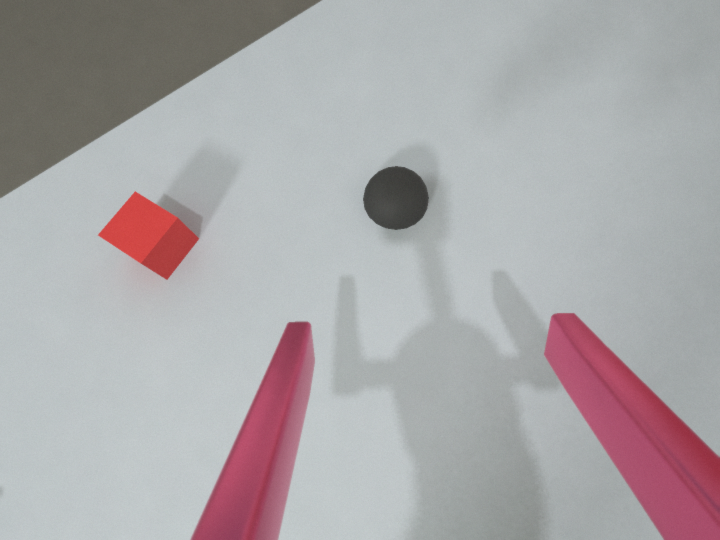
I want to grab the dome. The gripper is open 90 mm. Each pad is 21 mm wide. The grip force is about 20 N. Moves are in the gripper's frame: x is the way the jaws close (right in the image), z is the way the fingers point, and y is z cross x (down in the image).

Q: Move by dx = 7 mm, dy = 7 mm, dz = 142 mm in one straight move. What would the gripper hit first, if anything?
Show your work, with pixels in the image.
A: Path of the gripper's tip: (429, 339) to (410, 223)
Height above the table: 125 mm to 20 mm
Nothing is in the way.
Answer: Nothing
